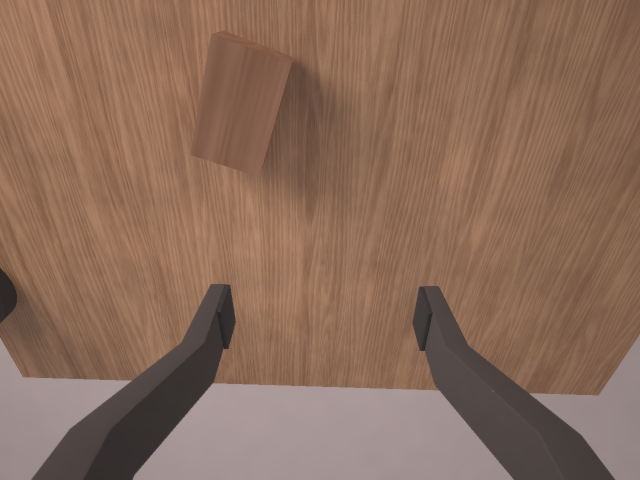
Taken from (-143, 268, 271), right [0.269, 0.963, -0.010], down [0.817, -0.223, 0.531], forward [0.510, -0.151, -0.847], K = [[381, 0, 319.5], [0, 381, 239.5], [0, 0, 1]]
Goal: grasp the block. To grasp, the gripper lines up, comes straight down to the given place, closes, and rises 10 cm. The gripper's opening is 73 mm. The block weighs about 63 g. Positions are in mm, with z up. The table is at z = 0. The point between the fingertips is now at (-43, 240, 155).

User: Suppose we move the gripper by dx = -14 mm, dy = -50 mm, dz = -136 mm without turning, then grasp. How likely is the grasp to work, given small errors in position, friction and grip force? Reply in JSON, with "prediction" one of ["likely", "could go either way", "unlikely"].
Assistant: {"prediction": "unlikely"}

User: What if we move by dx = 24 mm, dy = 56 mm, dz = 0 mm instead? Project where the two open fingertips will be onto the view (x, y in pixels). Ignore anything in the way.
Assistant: (381, 319) and (559, 320)

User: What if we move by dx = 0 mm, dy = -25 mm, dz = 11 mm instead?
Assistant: (166, 335) and (355, 337)
